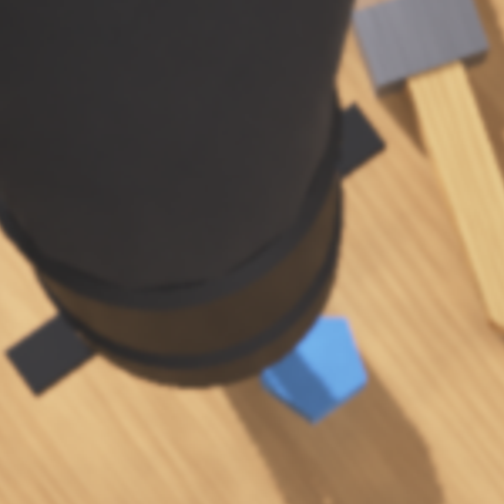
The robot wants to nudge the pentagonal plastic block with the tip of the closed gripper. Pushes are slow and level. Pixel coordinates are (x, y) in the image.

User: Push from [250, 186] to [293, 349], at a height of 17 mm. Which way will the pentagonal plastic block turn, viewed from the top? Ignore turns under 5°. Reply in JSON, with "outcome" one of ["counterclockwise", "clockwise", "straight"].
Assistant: {"outcome": "counterclockwise"}

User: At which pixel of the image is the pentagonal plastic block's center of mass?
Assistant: [313, 367]

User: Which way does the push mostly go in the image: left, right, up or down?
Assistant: down
